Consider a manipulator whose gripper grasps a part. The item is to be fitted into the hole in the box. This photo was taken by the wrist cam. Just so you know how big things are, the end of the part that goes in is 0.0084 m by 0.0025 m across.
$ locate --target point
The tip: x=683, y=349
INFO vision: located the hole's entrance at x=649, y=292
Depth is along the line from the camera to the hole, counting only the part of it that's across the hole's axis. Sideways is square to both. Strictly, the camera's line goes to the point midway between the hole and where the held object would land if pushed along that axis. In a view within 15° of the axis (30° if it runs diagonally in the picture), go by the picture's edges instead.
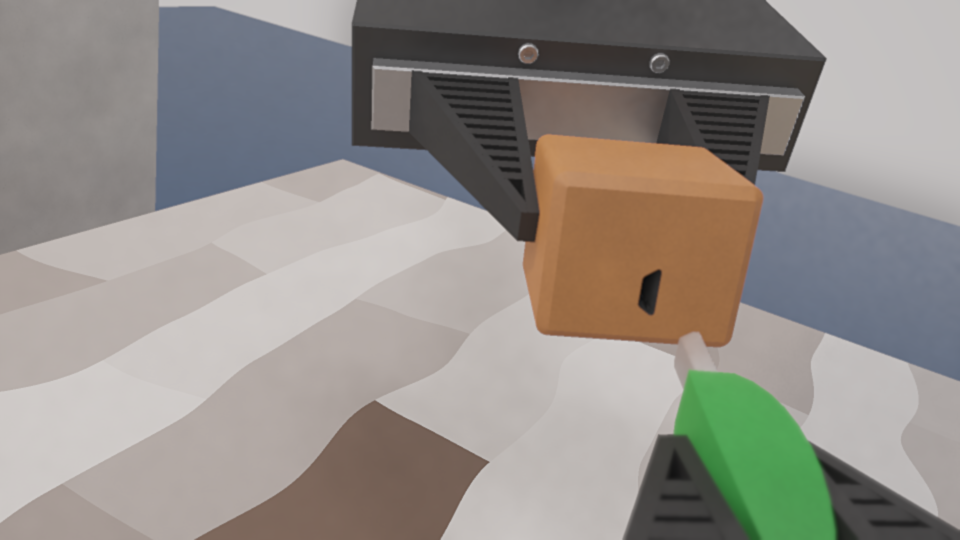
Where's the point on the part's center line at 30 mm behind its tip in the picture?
x=742, y=483
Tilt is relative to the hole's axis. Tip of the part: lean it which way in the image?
Left
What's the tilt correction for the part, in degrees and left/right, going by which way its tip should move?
4° left
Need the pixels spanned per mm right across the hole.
5.5
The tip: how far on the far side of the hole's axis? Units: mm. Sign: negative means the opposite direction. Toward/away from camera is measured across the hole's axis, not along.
0.0
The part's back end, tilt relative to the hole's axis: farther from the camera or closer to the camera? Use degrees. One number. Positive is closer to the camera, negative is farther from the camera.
-5
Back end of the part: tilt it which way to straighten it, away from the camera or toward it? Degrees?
Toward the camera, 5°
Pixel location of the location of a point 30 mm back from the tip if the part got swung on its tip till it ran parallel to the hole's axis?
x=748, y=461
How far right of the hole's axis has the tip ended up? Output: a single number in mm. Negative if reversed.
0.0
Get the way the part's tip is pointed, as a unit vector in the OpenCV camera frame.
[-0.02, -0.46, 0.89]
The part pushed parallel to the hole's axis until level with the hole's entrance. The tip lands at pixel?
x=649, y=292
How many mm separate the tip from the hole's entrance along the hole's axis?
23.5 mm
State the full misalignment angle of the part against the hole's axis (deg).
6°
